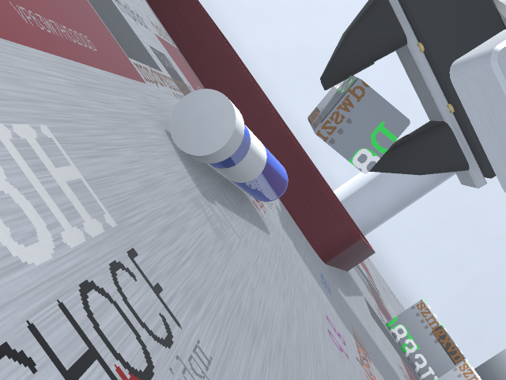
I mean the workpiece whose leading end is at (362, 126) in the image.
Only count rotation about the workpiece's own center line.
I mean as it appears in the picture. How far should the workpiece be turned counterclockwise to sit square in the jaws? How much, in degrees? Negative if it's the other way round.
-23

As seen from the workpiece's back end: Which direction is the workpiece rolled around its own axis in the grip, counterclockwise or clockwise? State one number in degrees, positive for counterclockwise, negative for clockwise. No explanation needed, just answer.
-23

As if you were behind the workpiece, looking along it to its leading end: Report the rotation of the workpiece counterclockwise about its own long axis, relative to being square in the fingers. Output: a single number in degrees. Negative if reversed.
-23

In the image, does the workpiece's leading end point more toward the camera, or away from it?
Toward
